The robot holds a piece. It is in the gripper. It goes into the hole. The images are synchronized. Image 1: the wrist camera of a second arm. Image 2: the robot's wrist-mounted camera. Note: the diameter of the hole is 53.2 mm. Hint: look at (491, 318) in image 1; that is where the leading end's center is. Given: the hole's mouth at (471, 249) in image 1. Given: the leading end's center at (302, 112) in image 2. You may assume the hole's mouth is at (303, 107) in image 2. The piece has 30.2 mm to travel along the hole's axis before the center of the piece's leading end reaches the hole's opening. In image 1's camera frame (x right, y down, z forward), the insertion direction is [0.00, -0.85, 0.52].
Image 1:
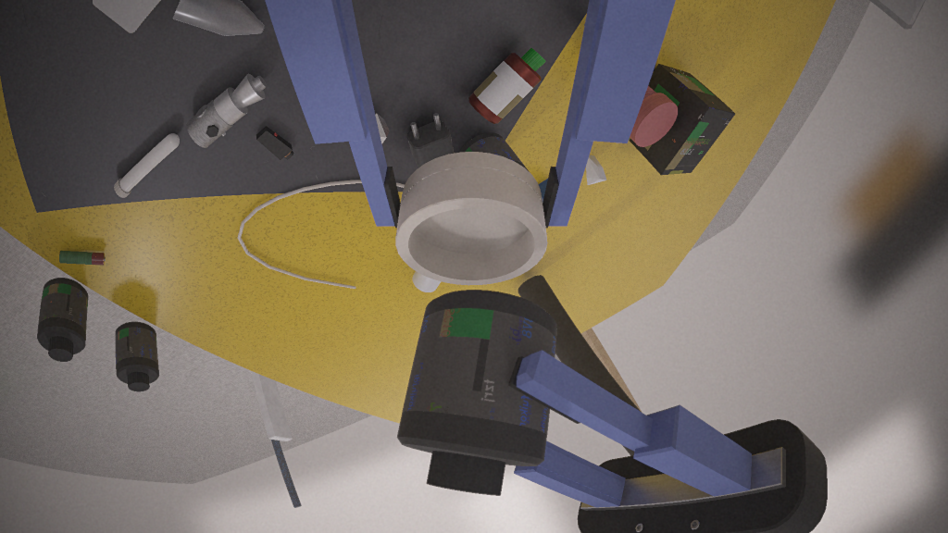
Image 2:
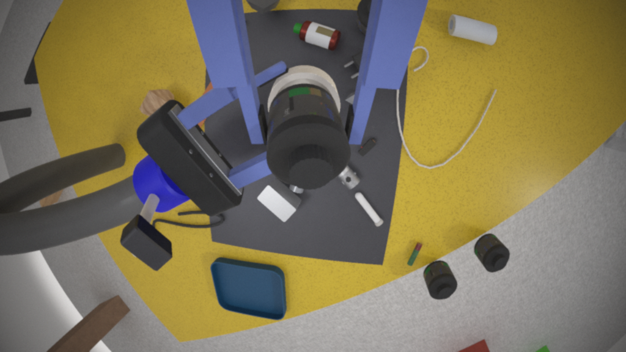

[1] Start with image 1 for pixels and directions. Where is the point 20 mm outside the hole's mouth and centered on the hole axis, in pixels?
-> (471, 291)

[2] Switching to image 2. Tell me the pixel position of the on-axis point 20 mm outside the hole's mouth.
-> (303, 117)

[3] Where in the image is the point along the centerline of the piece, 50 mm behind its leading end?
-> (308, 156)

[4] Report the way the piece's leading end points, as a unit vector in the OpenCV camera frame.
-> [-0.10, -0.72, 0.69]

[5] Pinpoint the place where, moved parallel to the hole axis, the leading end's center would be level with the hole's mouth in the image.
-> (303, 98)

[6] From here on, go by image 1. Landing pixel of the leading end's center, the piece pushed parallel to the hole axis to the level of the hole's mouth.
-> (489, 253)

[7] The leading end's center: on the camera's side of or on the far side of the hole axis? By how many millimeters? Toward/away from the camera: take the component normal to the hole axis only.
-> far side, 3.9 mm

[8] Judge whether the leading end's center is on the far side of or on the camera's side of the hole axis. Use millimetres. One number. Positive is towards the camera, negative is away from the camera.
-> -3.9

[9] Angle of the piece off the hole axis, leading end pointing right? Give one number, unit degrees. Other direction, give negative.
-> 9

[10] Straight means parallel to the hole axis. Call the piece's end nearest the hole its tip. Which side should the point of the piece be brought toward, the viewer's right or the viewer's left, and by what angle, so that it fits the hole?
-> The viewer's left, 9°

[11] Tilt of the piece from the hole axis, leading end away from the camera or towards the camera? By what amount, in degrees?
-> towards, 1 deg

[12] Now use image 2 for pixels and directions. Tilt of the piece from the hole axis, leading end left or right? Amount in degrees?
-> left, 5 deg

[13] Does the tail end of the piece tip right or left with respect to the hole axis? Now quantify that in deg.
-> right, 5 deg
